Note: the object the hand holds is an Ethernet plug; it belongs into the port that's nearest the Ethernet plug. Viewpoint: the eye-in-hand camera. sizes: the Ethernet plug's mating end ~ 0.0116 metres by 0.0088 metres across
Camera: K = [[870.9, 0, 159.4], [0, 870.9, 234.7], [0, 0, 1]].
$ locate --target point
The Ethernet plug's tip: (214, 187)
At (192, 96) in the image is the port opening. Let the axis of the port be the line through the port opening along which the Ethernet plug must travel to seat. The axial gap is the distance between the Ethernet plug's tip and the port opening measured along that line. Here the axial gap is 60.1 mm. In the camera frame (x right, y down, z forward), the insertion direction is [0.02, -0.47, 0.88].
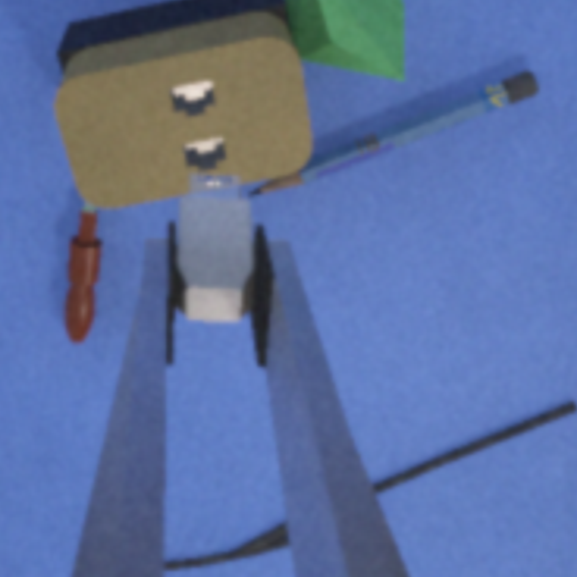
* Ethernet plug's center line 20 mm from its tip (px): (214, 231)
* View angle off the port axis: 19°
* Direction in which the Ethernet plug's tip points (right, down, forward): [0.06, -0.52, 0.85]
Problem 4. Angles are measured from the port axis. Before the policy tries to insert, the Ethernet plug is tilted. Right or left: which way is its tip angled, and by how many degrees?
Right, 2 degrees
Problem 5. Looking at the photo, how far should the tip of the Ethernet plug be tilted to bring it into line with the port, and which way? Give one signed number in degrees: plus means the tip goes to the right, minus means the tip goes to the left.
-2°
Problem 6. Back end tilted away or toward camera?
away
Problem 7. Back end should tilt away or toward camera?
toward
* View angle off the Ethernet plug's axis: 28°
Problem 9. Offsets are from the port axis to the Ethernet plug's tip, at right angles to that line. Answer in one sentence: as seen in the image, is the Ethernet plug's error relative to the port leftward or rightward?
Its error is rightward.
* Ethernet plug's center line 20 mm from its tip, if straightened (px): (217, 227)
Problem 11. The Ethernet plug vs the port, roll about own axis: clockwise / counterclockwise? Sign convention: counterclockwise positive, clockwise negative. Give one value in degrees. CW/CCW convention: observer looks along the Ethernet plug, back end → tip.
-13
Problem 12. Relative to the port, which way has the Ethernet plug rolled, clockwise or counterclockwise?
Clockwise
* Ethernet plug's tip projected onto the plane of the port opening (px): (207, 100)
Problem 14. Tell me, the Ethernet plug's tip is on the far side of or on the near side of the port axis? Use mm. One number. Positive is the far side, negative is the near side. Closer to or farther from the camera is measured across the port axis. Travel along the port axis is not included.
1.3
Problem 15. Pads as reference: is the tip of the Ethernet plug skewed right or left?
Right
